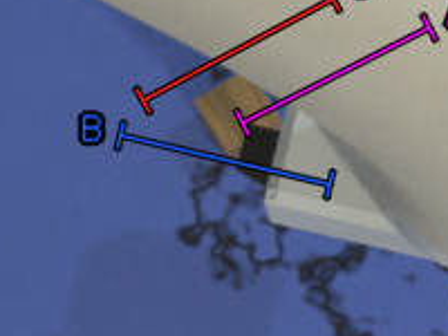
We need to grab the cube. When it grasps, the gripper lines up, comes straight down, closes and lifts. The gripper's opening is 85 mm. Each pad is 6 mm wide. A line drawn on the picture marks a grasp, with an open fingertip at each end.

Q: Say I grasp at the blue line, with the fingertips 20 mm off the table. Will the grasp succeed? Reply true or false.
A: false
